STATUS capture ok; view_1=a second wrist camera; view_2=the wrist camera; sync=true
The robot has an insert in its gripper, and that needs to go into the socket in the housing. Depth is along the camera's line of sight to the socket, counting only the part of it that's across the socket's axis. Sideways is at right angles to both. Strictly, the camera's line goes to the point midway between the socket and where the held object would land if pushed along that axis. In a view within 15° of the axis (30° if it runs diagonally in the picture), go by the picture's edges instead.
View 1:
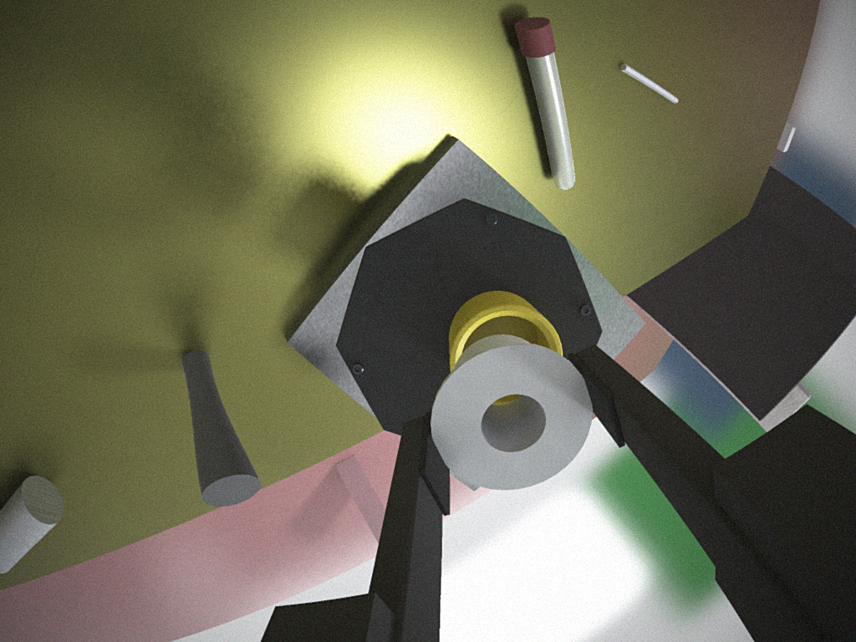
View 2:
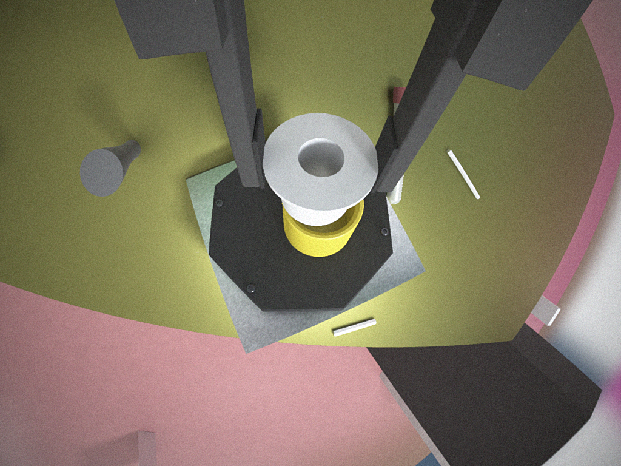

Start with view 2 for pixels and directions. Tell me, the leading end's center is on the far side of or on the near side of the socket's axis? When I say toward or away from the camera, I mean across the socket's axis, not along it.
near side
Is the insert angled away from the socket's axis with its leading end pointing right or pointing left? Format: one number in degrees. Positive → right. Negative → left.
0
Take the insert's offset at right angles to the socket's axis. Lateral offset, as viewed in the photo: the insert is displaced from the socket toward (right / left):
Left
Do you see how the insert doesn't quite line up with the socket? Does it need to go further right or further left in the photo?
It needs to go further right.
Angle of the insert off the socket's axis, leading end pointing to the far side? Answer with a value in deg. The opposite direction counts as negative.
1
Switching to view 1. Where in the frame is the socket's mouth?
(507, 362)
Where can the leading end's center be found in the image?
(500, 381)
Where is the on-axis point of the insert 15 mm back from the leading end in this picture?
(506, 402)
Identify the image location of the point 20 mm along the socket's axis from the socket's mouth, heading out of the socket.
(517, 384)
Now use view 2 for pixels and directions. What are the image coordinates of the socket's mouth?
(323, 200)
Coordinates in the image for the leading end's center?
(315, 192)
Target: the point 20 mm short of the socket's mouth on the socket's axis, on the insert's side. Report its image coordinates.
(328, 178)
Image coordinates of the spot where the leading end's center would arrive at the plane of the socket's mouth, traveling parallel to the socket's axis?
(314, 202)
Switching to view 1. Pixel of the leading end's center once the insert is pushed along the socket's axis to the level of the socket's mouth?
(496, 370)
